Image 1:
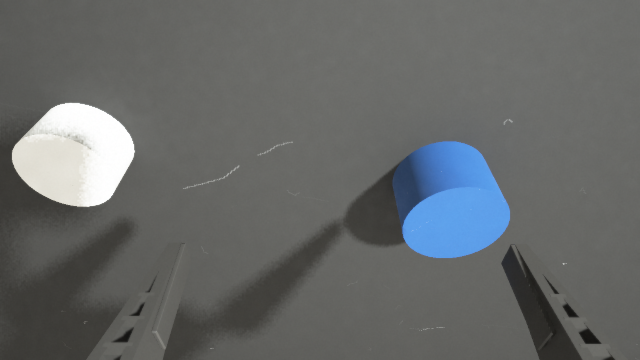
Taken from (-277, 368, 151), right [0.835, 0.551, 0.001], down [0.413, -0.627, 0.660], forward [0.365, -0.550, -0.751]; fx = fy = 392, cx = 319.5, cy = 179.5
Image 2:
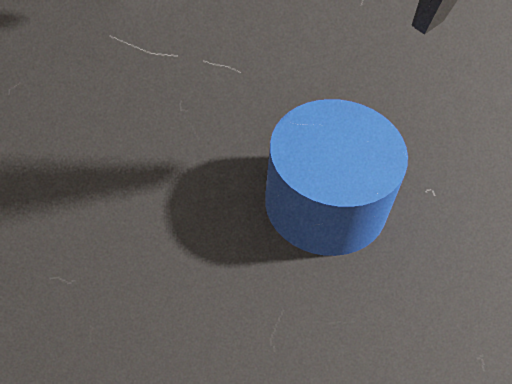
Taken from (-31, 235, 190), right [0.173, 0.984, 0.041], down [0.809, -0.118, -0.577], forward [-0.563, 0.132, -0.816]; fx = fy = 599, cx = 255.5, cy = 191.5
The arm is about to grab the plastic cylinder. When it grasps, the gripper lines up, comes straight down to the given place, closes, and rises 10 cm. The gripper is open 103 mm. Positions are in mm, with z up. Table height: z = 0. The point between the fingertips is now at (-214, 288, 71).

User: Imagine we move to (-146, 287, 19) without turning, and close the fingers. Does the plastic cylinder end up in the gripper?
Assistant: Yes.

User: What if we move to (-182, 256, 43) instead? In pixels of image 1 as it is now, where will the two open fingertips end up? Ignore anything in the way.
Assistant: (246, 263) and (472, 264)

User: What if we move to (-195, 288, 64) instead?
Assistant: (244, 253) and (532, 255)
